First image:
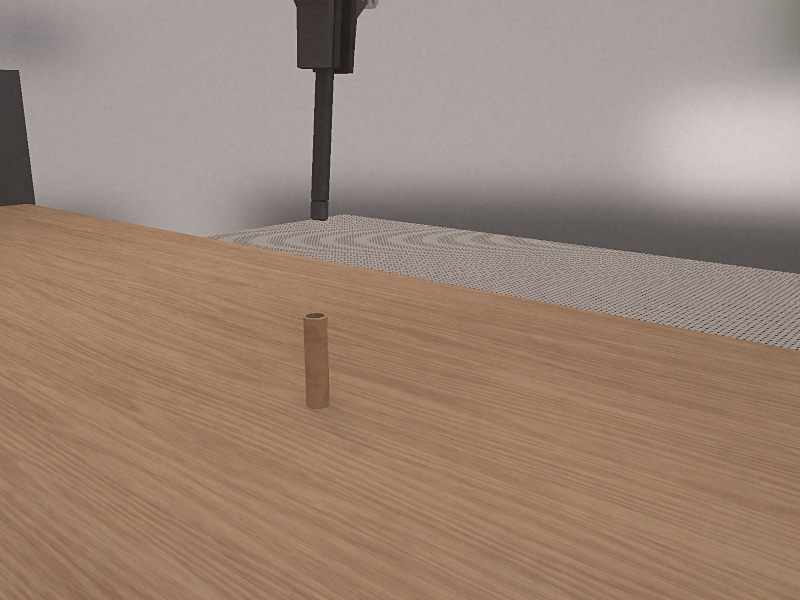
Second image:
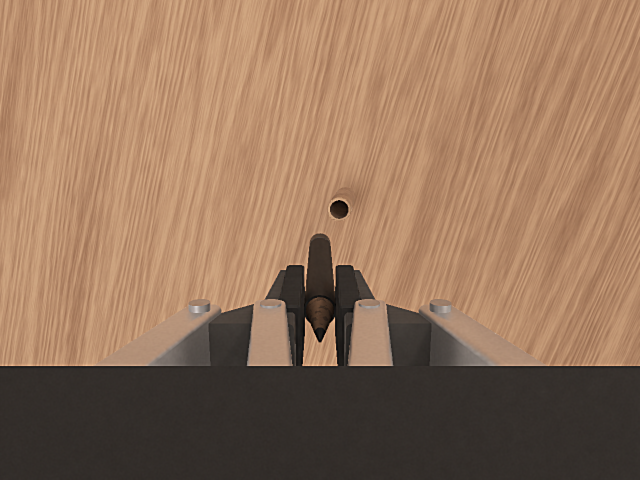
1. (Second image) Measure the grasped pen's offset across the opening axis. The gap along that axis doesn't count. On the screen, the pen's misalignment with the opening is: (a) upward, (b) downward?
(b) downward
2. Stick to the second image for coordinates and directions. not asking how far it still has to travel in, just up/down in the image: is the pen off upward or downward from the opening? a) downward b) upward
a
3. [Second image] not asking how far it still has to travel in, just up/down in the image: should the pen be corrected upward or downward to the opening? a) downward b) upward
b
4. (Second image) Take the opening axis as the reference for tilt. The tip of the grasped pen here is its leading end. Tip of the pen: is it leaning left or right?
Left.
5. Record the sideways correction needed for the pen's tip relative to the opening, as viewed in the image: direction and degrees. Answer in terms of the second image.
Right, 6.4°
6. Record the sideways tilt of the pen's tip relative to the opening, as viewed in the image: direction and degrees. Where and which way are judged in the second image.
Left, 6.4°
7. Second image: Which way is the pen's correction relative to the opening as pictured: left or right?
Right
